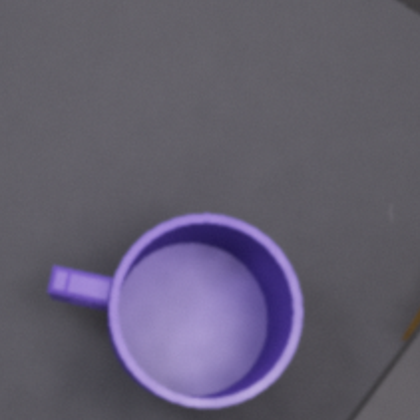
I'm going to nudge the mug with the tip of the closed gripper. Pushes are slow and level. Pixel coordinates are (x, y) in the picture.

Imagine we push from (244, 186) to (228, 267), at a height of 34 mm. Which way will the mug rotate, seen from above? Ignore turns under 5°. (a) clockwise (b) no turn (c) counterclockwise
a
